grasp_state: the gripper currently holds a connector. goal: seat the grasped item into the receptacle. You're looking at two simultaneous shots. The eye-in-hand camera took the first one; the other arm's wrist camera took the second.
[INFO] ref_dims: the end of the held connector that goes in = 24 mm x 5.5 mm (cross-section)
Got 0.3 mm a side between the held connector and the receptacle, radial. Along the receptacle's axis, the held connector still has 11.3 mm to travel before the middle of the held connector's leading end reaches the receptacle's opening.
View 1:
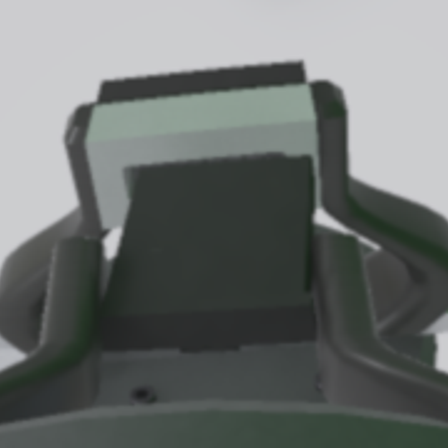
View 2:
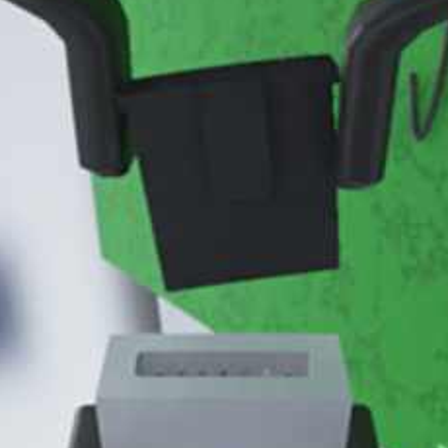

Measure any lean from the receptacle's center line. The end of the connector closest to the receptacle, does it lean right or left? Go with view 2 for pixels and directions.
It leans right.
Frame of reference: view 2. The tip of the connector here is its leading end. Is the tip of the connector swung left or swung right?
It's swung right.
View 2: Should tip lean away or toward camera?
toward
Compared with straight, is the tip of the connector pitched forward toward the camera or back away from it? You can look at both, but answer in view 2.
The tip is pitched back away from the camera.
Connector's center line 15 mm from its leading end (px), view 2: (239, 173)
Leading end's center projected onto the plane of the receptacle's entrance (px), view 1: (226, 137)
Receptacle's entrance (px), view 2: (223, 363)
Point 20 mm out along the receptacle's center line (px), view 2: (223, 231)
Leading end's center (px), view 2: (251, 270)
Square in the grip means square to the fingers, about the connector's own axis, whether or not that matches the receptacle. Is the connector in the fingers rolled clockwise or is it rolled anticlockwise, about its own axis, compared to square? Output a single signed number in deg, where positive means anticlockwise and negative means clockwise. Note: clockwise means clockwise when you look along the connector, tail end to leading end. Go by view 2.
10
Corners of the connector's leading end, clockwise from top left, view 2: (164, 272), (333, 249), (340, 270), (165, 294)
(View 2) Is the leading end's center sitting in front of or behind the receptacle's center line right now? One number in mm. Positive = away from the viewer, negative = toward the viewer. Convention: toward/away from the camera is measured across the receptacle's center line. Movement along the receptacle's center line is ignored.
6.3
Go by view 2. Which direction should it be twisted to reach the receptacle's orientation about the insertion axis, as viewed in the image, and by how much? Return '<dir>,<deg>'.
clockwise,4
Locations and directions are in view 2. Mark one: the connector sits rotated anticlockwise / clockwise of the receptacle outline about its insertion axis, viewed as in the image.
anticlockwise
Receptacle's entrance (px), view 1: (205, 176)
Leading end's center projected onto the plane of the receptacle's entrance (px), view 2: (249, 339)
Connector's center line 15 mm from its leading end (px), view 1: (215, 249)
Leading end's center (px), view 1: (227, 176)
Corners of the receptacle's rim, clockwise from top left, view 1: (121, 166), (285, 150), (288, 185), (128, 201)
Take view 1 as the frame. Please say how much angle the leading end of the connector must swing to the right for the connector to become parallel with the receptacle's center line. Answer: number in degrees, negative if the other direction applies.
-6
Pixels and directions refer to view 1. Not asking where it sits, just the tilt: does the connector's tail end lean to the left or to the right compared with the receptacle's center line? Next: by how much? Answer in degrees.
6 degrees left
